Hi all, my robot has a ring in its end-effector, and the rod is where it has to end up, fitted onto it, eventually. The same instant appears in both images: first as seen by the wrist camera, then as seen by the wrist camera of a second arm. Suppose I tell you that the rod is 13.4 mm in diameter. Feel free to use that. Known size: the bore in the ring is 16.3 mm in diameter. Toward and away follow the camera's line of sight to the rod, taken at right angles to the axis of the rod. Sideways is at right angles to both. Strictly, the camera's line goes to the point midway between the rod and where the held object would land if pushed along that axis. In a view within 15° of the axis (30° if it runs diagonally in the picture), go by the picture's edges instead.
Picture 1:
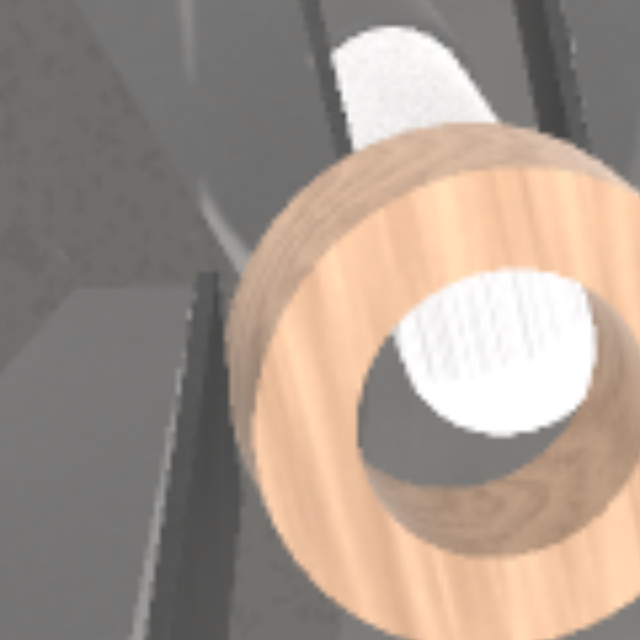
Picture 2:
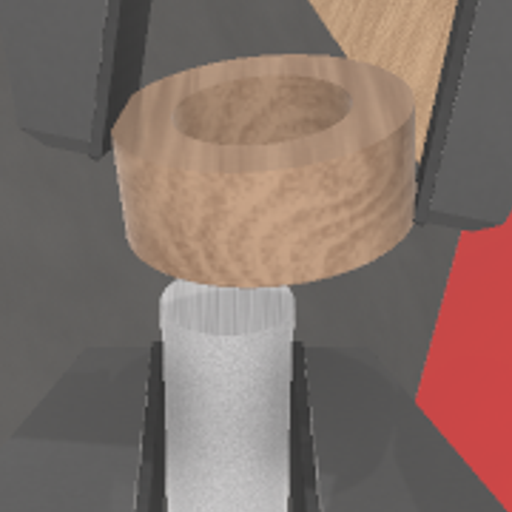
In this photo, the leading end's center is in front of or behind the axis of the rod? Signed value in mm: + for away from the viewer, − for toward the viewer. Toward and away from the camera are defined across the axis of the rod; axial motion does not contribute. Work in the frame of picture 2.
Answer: -2.9

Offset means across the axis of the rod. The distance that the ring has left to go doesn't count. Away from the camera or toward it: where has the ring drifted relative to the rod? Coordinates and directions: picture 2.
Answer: Toward it

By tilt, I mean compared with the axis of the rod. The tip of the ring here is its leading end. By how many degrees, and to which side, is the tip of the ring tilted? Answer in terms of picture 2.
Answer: 5° to the right

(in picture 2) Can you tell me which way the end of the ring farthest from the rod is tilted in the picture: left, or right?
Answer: Left

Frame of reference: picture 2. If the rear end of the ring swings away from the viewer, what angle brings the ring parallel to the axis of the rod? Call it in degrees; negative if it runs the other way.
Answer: -1

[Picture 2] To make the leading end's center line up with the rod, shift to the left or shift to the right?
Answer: left

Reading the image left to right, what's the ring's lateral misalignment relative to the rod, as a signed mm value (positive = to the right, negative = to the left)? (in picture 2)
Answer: +4.1 mm
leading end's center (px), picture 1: [458, 355]
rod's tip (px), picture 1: [508, 331]
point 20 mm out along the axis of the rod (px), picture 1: [566, 442]
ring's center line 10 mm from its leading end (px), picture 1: [502, 411]
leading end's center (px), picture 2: [270, 219]
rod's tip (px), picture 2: [227, 300]
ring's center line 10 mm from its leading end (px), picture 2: [262, 117]
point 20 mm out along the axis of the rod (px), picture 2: [227, 110]
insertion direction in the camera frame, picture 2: [0.00, 0.80, 0.60]
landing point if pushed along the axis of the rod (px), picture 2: [268, 315]
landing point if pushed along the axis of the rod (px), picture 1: [434, 302]
